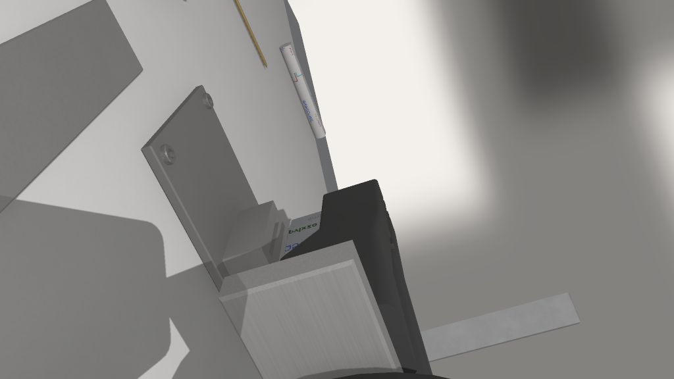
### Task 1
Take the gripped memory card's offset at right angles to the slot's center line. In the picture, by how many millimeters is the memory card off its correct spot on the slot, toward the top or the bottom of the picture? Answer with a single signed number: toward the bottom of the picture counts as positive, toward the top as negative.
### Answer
+2.8 mm

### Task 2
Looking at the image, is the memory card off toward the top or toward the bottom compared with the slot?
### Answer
It's off toward the bottom of the image.

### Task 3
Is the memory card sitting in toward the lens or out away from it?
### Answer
in

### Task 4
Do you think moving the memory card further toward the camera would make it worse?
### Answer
Yes

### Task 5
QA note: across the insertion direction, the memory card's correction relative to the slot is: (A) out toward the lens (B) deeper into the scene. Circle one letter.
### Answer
B
